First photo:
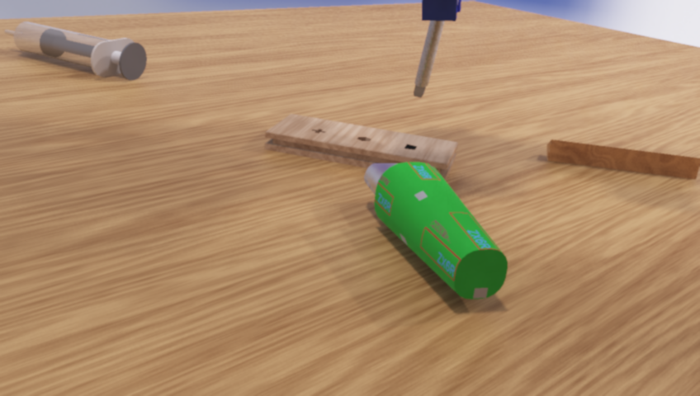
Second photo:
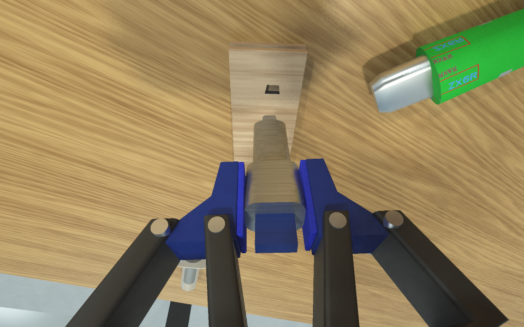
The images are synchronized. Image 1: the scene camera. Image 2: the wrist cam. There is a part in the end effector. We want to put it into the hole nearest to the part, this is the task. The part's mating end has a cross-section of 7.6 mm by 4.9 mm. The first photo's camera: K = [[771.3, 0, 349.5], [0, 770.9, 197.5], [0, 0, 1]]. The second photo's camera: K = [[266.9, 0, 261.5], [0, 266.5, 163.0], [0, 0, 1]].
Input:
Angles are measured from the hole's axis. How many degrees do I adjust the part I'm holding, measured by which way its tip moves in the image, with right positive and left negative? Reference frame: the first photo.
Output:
7°
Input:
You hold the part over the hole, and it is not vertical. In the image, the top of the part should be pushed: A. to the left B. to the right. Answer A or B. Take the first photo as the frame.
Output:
A
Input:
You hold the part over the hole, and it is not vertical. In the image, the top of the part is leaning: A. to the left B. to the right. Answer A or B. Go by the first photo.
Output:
B
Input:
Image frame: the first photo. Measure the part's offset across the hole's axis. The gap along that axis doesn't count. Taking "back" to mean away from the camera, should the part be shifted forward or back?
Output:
forward
